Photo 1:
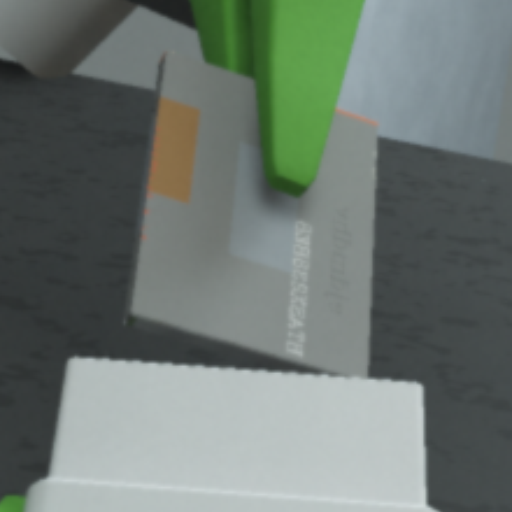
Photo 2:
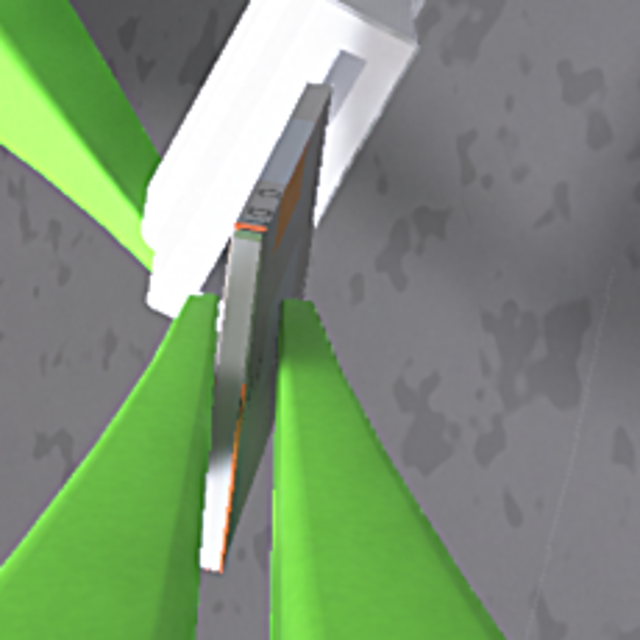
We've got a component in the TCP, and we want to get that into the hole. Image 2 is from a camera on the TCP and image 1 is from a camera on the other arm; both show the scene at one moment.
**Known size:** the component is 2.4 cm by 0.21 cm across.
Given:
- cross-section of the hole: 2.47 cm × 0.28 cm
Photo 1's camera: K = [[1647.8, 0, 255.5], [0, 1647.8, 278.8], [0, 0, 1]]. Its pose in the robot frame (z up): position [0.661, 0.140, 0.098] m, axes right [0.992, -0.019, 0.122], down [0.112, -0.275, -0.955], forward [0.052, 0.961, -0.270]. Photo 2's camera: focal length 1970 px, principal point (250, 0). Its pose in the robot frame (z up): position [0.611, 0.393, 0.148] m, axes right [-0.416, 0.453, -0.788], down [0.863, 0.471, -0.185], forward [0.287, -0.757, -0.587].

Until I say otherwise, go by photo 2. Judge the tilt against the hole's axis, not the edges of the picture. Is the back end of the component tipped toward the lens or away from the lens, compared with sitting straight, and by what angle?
Toward the lens, 4°
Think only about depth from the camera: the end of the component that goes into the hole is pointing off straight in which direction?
Away from the camera
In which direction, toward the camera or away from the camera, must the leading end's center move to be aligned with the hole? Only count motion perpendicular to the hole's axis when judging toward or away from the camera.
Toward
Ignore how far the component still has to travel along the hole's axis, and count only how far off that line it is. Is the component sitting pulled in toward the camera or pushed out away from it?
Pushed out away from the camera, 1.1 mm.
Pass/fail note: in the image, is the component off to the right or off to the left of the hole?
Off to the right
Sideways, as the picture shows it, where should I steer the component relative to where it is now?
Further left
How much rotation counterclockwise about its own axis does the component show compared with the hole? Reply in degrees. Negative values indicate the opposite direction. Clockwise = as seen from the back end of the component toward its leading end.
21
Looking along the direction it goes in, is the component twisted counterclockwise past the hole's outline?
Yes.
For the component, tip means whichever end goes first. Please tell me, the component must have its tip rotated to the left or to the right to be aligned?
To the left.
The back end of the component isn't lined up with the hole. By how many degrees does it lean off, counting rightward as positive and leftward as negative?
-9°
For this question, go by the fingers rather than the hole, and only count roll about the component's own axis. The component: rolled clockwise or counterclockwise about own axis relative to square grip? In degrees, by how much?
3 degrees clockwise
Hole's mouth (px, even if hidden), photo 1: (242, 400)
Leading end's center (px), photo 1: (247, 354)
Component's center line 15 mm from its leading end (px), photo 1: (258, 224)
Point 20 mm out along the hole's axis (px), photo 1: (253, 240)
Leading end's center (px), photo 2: (300, 225)
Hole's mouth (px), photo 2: (280, 178)
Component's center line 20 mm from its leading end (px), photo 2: (258, 327)
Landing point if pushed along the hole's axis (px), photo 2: (300, 190)
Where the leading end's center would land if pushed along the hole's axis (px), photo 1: (243, 413)
